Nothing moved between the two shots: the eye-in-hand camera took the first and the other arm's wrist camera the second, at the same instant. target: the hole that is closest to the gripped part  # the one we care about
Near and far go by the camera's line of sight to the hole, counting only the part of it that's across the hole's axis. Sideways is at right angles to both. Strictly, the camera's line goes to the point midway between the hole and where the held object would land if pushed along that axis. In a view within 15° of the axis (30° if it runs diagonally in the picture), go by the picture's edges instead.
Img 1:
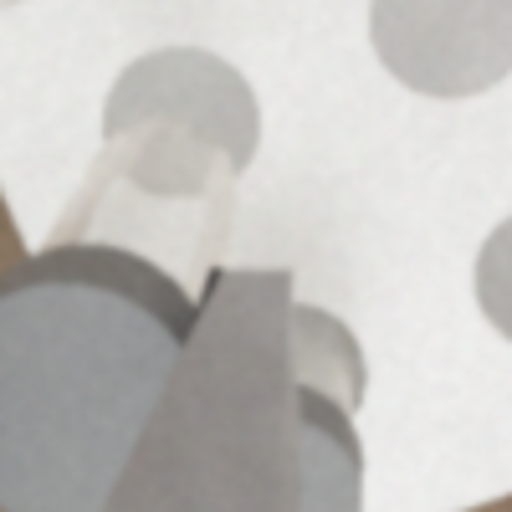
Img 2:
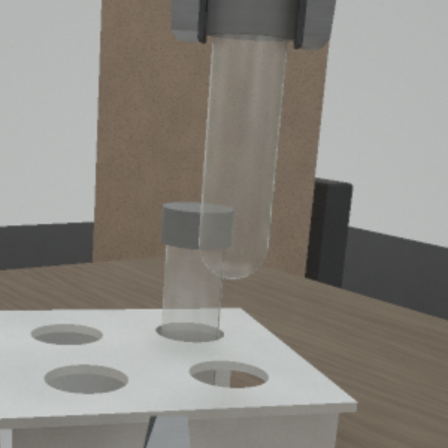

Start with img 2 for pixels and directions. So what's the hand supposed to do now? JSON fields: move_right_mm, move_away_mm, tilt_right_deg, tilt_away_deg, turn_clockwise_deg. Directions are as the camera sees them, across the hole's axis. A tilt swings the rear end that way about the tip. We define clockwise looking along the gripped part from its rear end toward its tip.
{"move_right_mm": 1.5, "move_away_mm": 0.0, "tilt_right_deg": 0, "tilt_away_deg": 0, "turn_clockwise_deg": 0}
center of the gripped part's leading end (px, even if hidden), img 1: x=169, y=177
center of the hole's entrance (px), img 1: x=181, y=123
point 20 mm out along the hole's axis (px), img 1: x=162, y=164
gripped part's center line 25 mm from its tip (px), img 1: x=140, y=243
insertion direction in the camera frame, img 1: [0.03, -0.19, 0.98]
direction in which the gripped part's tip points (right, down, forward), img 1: [0.03, -0.19, 0.98]
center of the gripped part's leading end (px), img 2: x=230, y=277
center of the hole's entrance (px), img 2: x=228, y=373
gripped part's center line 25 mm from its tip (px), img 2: x=238, y=177
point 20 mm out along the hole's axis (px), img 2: x=234, y=299
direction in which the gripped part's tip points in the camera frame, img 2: [-0.06, 0.96, 0.26]
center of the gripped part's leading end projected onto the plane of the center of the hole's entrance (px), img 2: x=223, y=373
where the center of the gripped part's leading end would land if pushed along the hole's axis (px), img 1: x=193, y=123

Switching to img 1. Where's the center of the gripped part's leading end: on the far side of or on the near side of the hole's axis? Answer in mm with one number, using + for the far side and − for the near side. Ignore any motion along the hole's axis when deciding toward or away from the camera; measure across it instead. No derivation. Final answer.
-1

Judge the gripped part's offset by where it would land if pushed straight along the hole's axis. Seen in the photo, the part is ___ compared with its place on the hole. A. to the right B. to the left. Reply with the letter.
A

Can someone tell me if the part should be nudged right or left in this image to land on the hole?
It should be nudged left.
